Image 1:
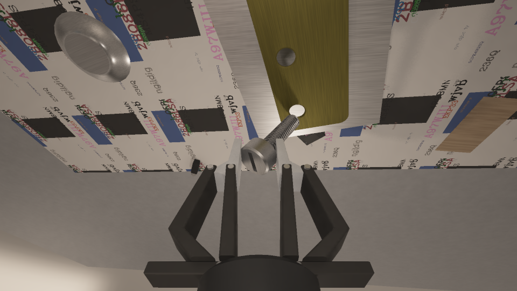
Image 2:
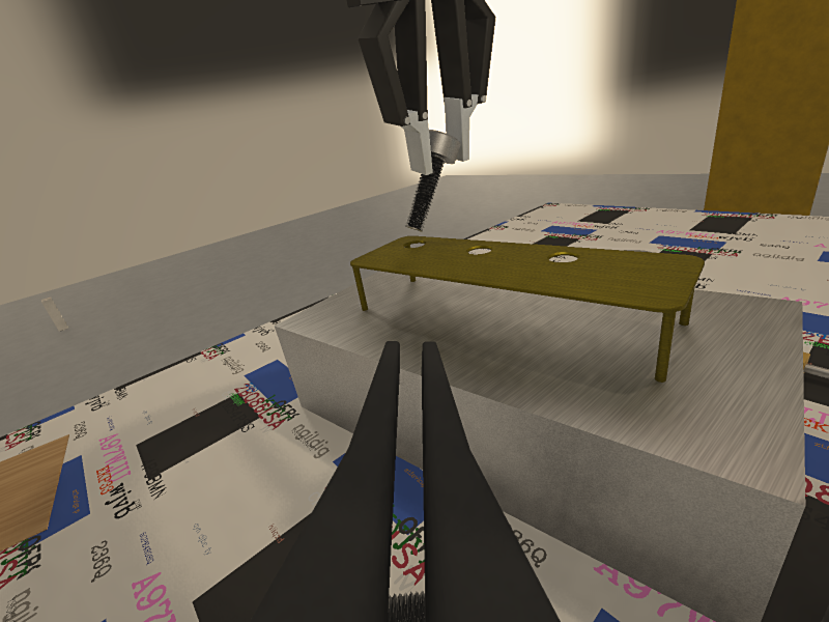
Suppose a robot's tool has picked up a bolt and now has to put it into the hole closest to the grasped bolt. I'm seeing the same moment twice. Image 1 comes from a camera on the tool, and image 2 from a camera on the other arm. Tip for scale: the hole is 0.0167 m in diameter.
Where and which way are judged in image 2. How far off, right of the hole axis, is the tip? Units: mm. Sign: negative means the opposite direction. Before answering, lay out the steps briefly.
Tip at [413, 229], hole at [414, 244]
Gap along the axis ≈ 10.5 mm
Pushed straight in, it lands at [415, 242]
Its miss has a component of 1.5 px right
Scale that way ≈ 1.24 px/mm
Offset = 1.5 / 1.24 = 1.2 mm
=> +1.2

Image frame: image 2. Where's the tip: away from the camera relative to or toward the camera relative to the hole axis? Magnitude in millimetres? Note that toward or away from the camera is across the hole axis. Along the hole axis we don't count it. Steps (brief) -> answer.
Image 2: tip at [413, 229], hole at [414, 244]
Image 1: tip at [293, 120], hole at [297, 111]
Let g be the gap along the axis, d the offset away from image 2's camera, and s the offset to the right in image 2
s ≈ 1.2 mm
In image 2 it looks 11.7 mm out along the axis: 0.96 g + 0.28 d = 11.7
In image 1 it looks -4.8 mm across the axis (right is positive): -0.68 d - 0.73 s = -4.8
Solving: g = 10.5 mm, d = 5.8 mm
=> 5.8 mm away

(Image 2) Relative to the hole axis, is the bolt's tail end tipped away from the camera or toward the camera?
away

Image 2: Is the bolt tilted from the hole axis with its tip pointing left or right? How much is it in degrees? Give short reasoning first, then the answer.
Tip at [413, 229]
50 mm back along its center line: [433, 167]
If it were straight, that would be at [403, 164]
The difference has a component of 29.3 px right
At about 1.31 px/mm, that's 29.3 / 1.31 = 22.4 mm
Its tail end leans asin(22.4 / 50) = 27° that way, so its tip points left
=> 27 degrees left
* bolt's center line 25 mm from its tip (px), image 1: [281, 132]
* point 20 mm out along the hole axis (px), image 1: [297, 123]
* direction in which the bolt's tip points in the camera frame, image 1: [0.57, -0.56, 0.61]
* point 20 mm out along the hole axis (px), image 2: [410, 219]
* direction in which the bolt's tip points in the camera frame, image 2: [-0.31, 0.93, 0.18]
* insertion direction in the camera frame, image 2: [0.15, 0.89, 0.43]
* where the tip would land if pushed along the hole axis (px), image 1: [292, 114]

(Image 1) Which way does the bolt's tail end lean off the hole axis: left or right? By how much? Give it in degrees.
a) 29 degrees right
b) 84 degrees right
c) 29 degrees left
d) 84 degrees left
c

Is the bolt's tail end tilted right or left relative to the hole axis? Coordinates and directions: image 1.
left

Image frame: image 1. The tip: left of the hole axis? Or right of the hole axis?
left

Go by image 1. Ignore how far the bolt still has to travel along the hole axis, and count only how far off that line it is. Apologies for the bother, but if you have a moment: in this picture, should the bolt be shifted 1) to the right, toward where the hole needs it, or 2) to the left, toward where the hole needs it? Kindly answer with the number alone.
1
